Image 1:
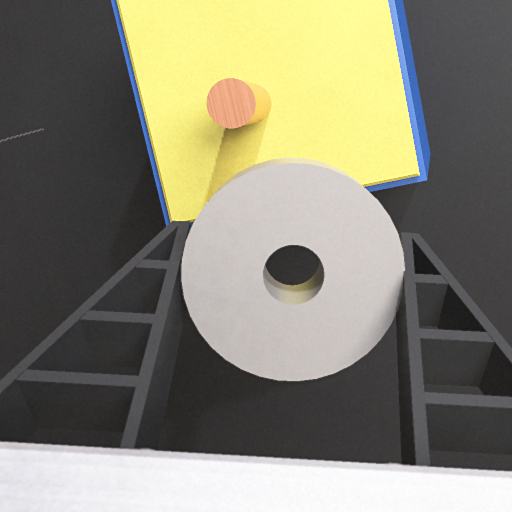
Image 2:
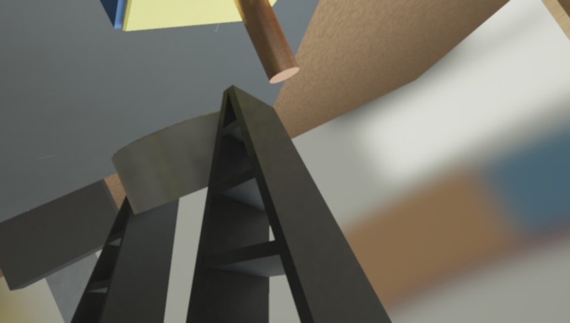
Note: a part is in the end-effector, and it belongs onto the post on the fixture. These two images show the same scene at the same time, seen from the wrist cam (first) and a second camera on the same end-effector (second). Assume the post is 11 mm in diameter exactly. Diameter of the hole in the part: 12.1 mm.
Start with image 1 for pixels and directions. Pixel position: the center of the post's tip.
(231, 103)
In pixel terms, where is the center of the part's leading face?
(292, 258)
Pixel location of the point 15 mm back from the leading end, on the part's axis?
(293, 274)
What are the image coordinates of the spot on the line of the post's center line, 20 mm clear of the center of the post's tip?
(217, 103)
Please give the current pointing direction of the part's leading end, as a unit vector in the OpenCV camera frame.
[-0.04, -0.18, 0.98]
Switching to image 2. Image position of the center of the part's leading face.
(192, 132)
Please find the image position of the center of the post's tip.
(284, 75)
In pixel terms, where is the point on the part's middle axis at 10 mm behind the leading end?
(205, 164)
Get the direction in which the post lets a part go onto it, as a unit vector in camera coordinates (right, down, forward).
[-0.41, -0.91, -0.01]
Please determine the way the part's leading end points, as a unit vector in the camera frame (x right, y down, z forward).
[-0.36, -0.93, -0.06]
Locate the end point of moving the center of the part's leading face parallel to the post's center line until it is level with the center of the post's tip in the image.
(180, 107)
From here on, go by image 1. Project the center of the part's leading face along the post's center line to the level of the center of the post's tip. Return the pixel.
(293, 250)
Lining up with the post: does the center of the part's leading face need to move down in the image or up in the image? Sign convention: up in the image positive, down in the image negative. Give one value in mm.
+33
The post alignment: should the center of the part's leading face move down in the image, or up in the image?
up
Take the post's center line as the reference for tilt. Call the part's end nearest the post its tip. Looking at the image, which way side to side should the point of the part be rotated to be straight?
Right
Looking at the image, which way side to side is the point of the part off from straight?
Left
